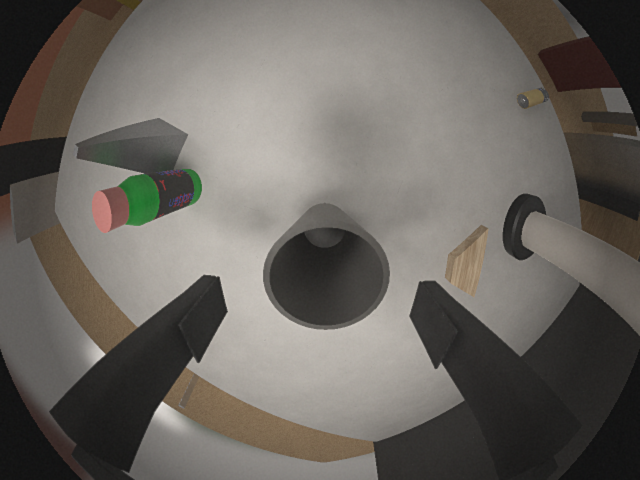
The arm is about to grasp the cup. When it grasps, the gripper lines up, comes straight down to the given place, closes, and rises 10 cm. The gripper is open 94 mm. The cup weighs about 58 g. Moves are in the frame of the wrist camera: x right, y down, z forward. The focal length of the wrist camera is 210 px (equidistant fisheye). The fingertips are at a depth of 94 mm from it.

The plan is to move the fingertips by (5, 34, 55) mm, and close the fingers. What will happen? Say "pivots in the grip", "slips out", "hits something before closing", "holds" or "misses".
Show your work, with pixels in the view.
Open fingertips: (264, 320) and (386, 321)
Their height above the table: 73 mm
Way in: clear.
Between the pads: nothing. They close 10 mm to the side of it.
Answer: misses

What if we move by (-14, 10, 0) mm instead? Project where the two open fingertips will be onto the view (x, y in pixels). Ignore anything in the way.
(203, 310) and (386, 320)

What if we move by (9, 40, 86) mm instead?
(278, 314) and (380, 315)

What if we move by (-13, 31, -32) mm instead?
(178, 375) and (405, 394)

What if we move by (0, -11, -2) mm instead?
(220, 273) and (417, 278)
